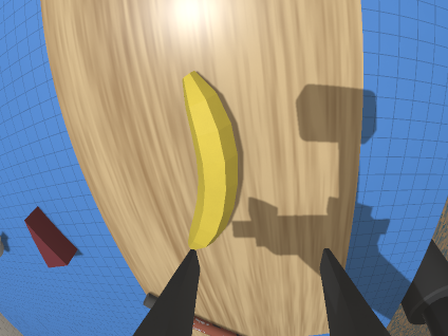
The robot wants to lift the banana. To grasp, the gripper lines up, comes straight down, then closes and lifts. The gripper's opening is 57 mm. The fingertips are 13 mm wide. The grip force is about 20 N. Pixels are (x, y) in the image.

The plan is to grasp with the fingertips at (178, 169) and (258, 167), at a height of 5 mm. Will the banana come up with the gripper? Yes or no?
Yes
